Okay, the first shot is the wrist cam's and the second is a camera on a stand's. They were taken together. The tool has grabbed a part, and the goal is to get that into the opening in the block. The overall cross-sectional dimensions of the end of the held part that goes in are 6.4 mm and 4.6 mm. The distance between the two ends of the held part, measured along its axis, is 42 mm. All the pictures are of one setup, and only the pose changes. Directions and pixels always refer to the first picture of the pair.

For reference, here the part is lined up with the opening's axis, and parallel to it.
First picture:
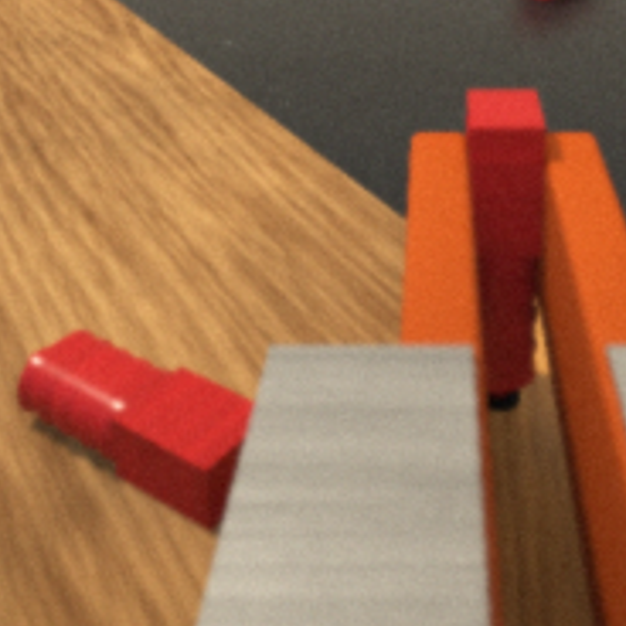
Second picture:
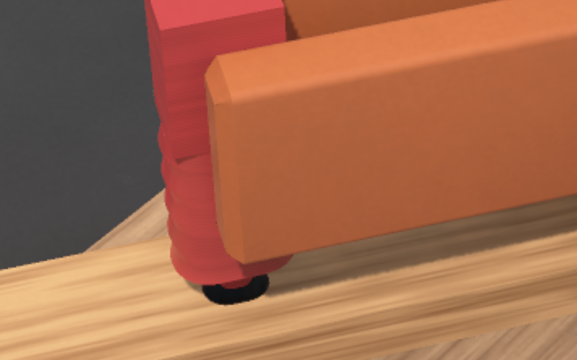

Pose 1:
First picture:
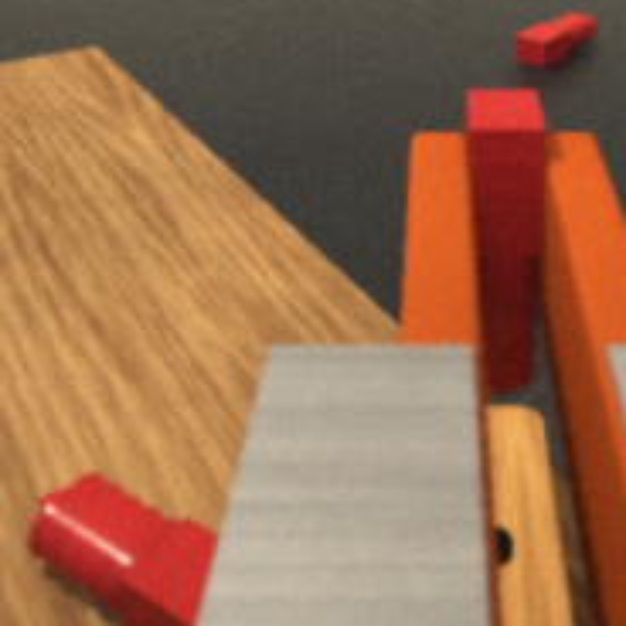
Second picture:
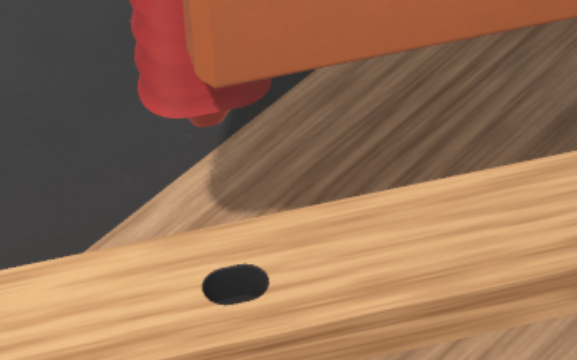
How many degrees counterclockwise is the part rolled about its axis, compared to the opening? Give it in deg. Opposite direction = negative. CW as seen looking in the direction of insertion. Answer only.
0

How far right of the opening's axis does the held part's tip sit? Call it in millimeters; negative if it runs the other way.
0.3

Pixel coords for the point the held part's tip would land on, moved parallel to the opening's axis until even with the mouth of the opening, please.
(496, 537)

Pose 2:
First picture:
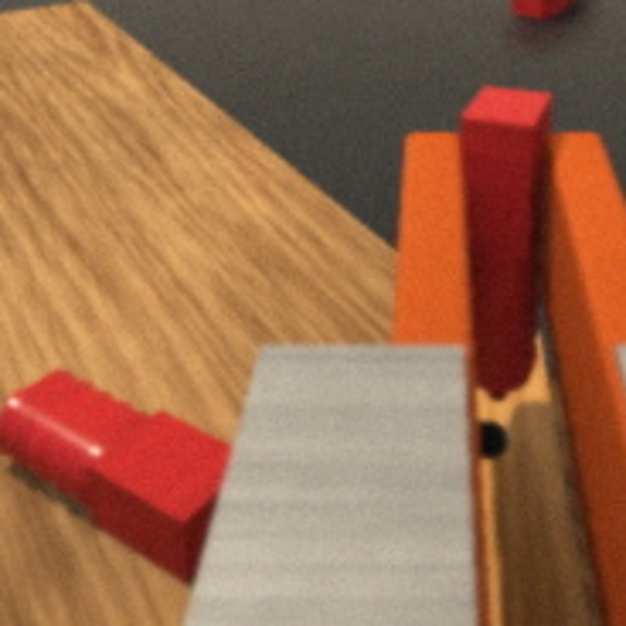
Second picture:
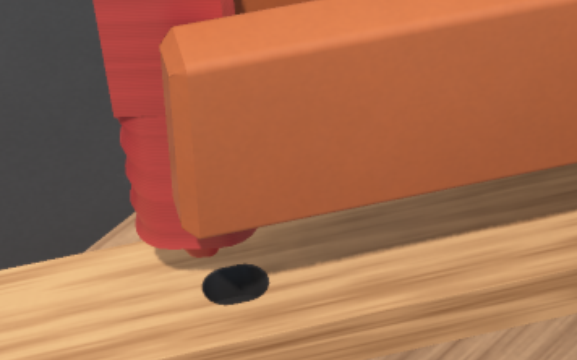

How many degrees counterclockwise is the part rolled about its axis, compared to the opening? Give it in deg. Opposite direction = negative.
-17

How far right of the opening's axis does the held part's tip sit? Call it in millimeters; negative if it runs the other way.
1.6

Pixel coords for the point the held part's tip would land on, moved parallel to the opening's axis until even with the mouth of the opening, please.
(497, 423)
